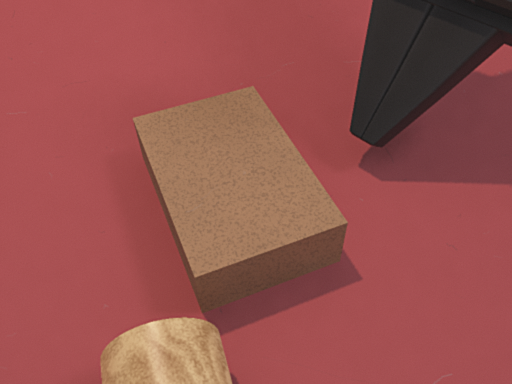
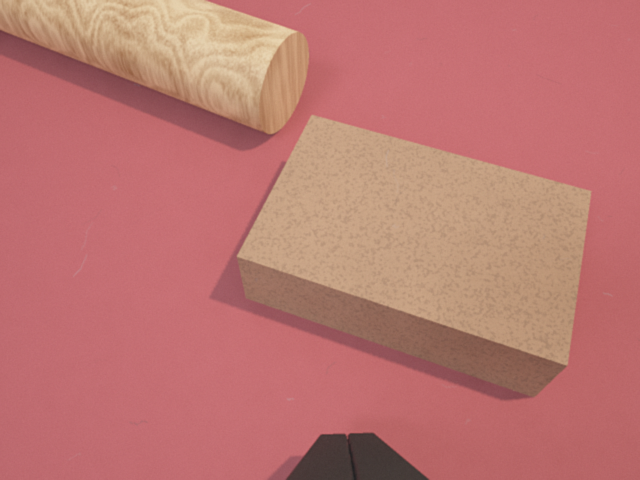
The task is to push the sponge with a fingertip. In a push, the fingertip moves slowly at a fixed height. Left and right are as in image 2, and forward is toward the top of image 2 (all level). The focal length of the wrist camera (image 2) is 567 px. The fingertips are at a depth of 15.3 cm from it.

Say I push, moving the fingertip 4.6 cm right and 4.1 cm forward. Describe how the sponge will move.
It slides, and turns counterclockwise by about 20° (seen from above).
